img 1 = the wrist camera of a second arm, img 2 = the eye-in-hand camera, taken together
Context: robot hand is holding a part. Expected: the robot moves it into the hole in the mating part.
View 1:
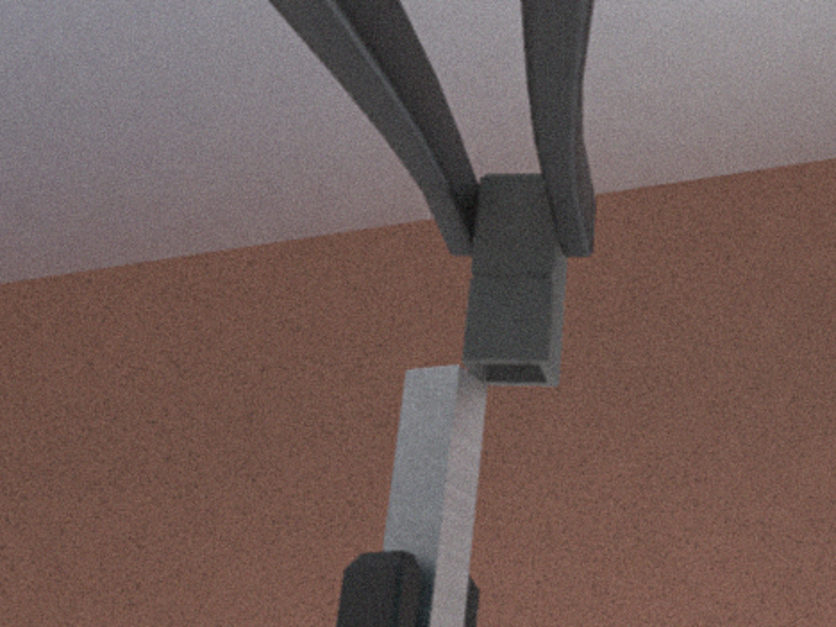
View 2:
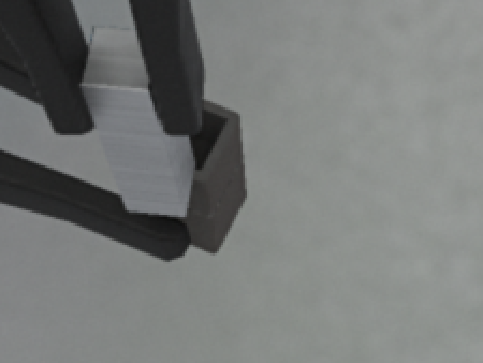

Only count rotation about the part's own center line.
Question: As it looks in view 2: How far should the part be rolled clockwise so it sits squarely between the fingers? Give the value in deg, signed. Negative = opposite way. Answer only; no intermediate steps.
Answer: -6

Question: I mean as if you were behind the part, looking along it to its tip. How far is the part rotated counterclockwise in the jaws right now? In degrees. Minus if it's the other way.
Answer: -6

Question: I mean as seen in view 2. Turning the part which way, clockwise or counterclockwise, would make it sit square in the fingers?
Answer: Counterclockwise
